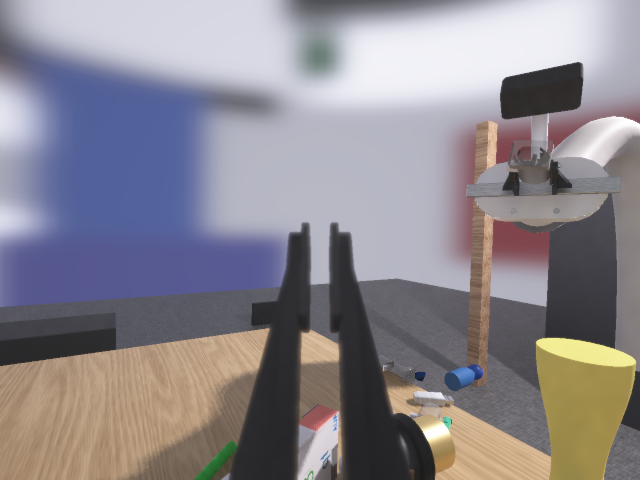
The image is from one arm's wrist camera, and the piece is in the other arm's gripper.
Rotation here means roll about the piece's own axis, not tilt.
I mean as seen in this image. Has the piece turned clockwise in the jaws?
Yes

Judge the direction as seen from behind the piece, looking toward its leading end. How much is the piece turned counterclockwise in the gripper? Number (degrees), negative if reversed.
+8

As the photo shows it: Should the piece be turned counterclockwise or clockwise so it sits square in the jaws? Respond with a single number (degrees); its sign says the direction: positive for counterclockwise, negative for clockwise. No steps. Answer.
+8

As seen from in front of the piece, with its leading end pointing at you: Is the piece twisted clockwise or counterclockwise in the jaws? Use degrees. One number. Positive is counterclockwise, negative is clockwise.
-8
